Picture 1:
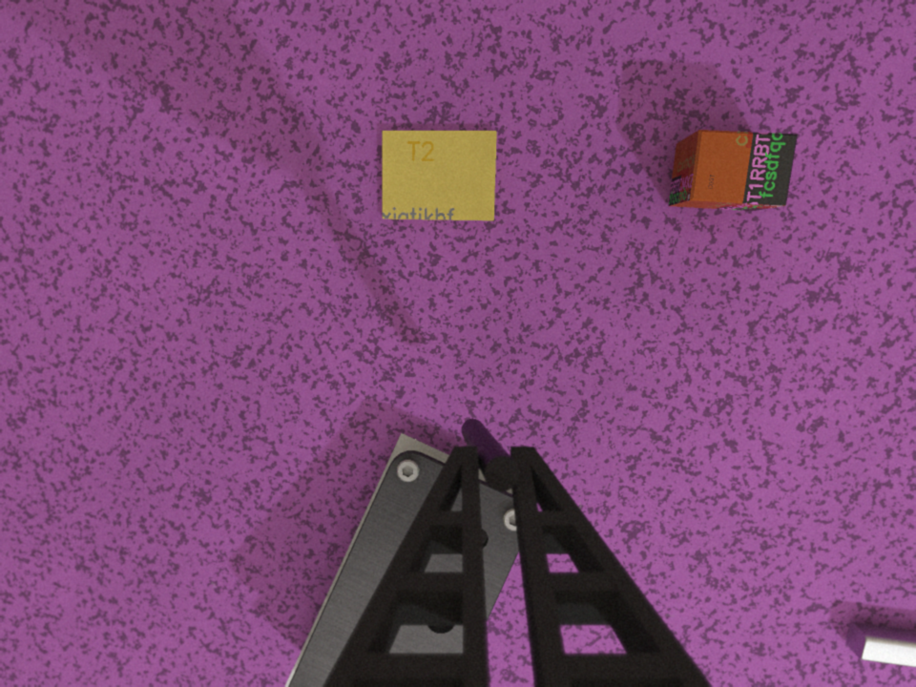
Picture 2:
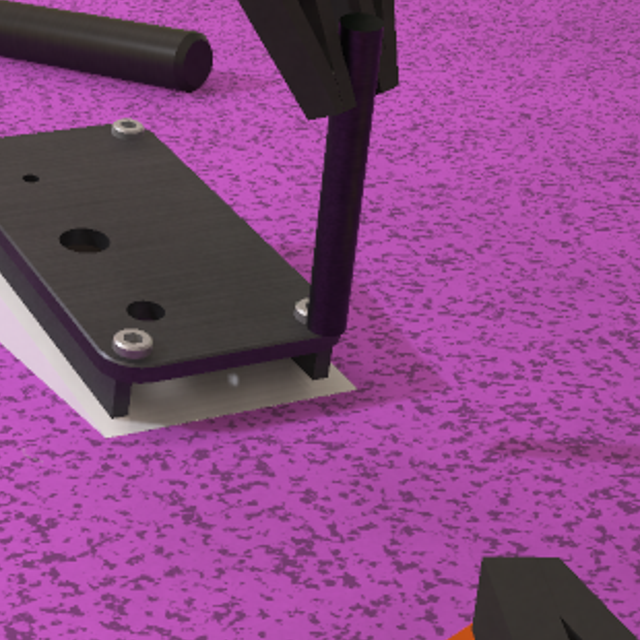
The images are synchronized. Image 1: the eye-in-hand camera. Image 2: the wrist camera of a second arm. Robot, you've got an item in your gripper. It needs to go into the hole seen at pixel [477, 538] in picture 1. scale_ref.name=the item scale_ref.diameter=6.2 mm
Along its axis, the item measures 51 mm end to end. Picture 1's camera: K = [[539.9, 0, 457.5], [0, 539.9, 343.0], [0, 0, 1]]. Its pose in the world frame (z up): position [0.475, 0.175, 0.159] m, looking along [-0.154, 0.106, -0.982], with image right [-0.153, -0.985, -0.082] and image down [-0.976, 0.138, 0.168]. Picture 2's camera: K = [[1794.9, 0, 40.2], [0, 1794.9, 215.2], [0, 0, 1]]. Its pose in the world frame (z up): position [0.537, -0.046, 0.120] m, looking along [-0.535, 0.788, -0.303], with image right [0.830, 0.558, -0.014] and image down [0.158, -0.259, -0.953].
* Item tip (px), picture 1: (472, 430)
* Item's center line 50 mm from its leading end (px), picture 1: (501, 472)
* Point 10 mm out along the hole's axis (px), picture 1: (478, 551)
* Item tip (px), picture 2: (326, 325)
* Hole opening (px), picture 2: (145, 310)
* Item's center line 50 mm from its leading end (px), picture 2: (361, 26)
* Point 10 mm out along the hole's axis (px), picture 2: (151, 258)
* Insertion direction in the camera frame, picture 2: [-0.06, 0.88, 0.47]
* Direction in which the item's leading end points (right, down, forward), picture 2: [-0.01, 0.85, 0.52]
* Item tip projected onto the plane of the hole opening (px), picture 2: (315, 390)
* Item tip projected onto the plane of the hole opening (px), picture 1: (471, 423)
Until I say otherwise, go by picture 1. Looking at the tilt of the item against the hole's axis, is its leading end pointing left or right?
Left
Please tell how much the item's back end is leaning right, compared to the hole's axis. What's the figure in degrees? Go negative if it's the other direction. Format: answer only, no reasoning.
4
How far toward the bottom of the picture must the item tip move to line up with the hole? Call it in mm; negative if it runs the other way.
33.1
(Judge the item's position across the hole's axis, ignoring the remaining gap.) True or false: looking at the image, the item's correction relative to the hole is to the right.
True
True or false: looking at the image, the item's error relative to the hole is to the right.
False
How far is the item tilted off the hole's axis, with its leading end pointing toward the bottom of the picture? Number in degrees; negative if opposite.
0
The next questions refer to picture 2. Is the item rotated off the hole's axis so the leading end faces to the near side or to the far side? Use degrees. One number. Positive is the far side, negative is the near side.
4
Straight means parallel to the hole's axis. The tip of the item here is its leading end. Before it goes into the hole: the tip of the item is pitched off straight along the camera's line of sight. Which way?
Away from the lens
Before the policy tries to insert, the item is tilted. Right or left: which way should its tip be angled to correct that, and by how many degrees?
Left, 2 degrees
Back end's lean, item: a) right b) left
b
